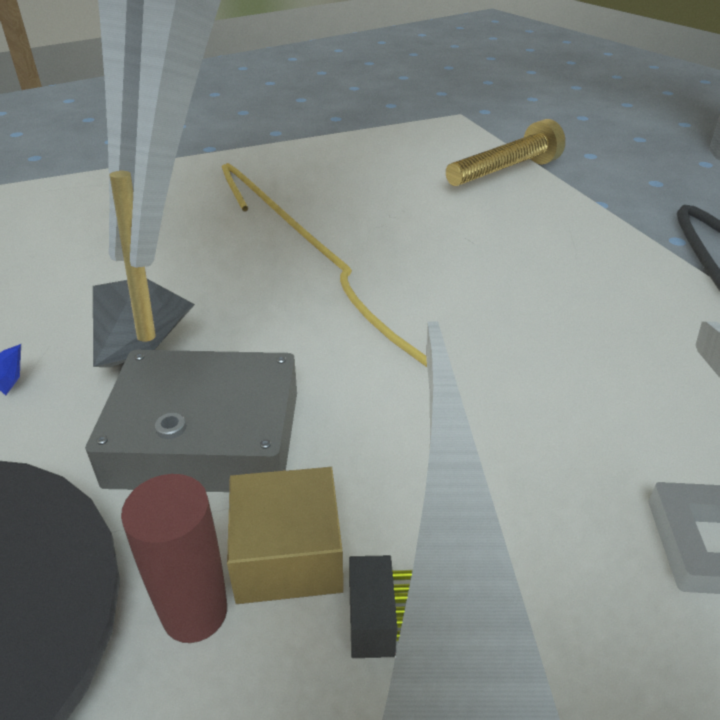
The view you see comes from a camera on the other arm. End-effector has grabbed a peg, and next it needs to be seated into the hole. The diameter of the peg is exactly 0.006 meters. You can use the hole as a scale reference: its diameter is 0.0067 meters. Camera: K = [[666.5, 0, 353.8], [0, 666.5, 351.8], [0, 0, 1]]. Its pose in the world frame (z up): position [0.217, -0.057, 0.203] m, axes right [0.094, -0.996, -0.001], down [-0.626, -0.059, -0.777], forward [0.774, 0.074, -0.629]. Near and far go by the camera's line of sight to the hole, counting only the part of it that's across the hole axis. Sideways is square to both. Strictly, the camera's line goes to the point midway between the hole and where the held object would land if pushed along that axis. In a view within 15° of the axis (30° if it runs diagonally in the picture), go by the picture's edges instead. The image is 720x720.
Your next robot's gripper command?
Swing the peg's upper end 4° left and 4° closer to the camera, pivoting on its tip. Move the peg 1 mm right. Then guide it straight in.

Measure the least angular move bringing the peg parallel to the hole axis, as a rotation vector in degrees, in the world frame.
[-2, -5, 0]

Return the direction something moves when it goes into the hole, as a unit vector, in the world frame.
[0.00, 0.00, -1.00]

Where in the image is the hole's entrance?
(169, 422)

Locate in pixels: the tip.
(146, 336)

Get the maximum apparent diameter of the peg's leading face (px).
18

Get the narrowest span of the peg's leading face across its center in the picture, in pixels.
9

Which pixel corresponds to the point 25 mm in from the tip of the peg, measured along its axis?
(135, 270)

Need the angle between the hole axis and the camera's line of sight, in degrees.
47

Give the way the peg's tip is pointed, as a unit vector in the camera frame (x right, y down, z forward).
[-0.04, 0.83, 0.56]

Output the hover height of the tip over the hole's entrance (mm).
41

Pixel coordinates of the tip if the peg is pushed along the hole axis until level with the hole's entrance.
(167, 422)

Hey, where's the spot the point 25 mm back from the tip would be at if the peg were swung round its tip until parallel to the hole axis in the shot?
(130, 273)

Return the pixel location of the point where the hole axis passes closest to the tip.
(148, 336)
